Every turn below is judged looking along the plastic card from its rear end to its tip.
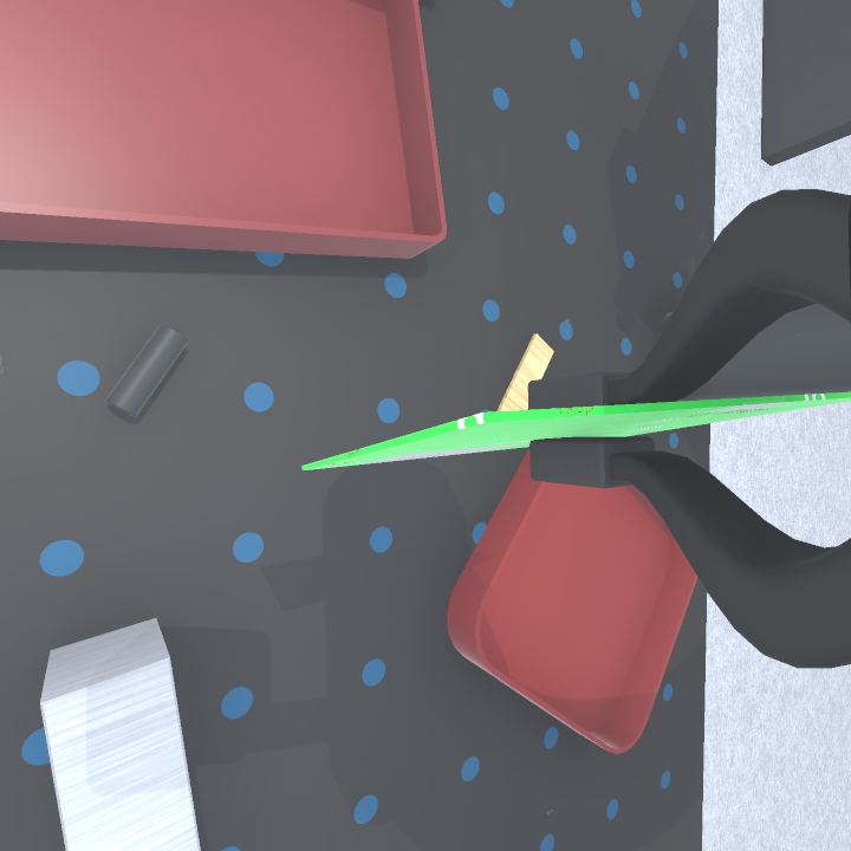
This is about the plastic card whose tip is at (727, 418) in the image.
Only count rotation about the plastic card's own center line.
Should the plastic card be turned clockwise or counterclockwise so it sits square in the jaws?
clockwise
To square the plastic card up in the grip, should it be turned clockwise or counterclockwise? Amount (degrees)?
8° clockwise
